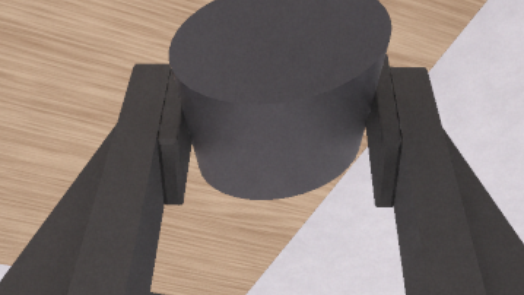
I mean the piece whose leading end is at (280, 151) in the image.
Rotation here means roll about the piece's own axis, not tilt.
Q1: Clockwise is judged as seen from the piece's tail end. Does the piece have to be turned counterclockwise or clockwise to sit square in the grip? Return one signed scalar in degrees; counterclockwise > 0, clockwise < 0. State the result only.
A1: -13
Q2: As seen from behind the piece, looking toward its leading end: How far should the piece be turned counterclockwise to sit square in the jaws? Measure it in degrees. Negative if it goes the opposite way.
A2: -13
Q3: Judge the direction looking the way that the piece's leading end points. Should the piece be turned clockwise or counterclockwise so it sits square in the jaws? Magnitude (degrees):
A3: clockwise, 13 degrees
